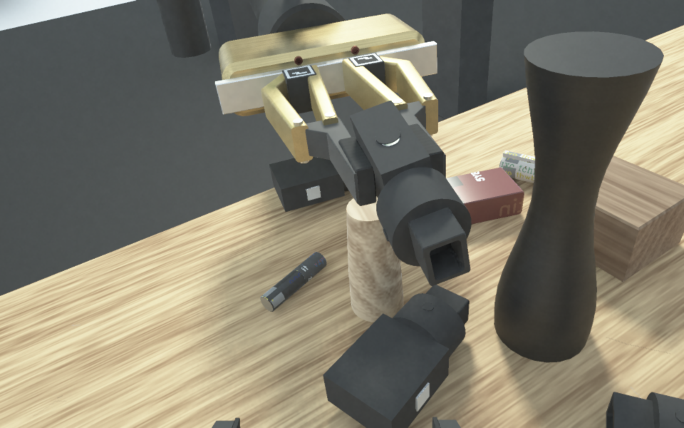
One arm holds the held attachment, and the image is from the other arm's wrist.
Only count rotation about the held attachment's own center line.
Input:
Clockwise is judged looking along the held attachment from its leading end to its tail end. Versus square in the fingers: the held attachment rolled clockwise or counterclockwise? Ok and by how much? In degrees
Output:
Counterclockwise, 11 degrees

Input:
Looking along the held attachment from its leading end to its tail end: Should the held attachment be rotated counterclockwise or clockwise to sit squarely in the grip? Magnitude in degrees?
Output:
Clockwise, 11 degrees
